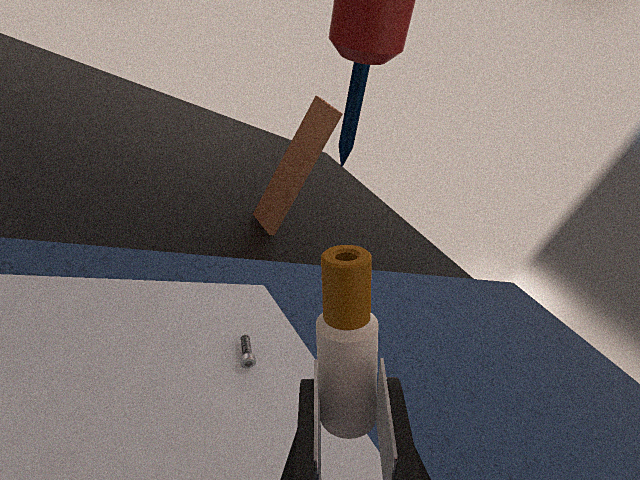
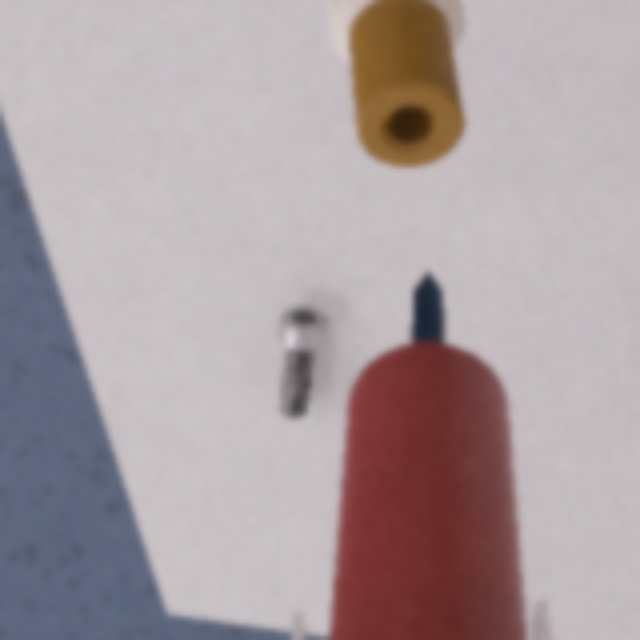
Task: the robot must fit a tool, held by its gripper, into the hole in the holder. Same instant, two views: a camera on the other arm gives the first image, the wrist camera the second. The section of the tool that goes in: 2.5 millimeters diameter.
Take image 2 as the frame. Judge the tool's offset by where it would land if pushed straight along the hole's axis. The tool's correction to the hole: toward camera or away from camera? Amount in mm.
Toward camera, 1.2 mm.
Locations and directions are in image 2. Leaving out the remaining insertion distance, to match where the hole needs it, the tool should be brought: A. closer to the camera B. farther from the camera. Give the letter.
A
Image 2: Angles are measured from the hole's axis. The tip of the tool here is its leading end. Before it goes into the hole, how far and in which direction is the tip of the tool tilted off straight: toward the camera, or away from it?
16° away from the camera
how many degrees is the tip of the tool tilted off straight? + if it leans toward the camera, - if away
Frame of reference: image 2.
-16°
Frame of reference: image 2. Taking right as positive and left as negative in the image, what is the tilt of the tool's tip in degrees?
3°
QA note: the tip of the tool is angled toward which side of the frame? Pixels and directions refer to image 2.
Right
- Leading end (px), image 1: (341, 166)
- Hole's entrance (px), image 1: (346, 254)
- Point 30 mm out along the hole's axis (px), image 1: (344, 80)
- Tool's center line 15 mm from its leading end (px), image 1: (359, 76)
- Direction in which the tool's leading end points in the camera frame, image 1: [-0.14, 0.80, 0.59]
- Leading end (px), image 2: (428, 272)
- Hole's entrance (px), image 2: (410, 129)
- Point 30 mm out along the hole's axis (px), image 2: (444, 395)
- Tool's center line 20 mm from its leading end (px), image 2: (428, 414)
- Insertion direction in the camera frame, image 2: [-0.03, -0.63, 0.78]
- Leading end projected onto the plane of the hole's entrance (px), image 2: (411, 140)
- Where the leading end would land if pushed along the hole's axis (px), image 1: (343, 251)
